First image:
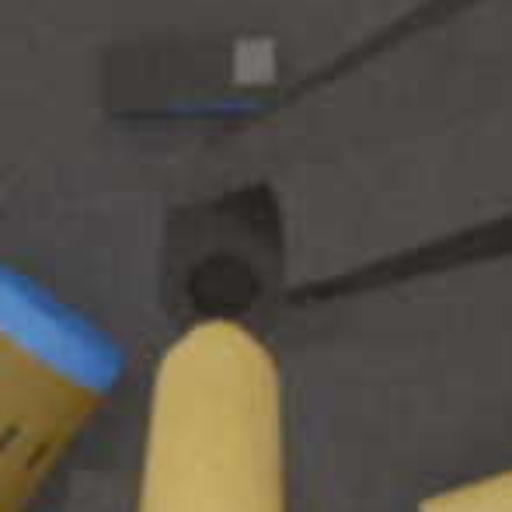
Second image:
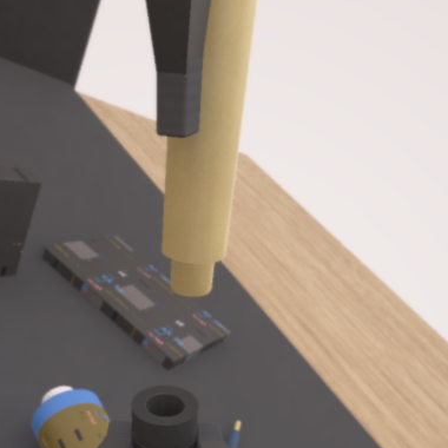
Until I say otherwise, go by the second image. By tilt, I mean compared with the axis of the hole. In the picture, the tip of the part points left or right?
left
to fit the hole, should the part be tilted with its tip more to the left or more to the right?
right
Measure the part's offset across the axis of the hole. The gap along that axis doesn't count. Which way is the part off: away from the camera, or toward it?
toward
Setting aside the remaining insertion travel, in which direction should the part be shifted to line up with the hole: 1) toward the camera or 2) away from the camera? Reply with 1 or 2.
2
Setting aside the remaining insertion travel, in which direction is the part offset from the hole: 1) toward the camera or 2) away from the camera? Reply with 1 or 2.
1
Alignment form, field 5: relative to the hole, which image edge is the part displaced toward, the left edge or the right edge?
Right edge
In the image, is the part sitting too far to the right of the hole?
Yes
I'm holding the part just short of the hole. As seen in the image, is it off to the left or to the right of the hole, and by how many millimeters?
To the right, 7 mm
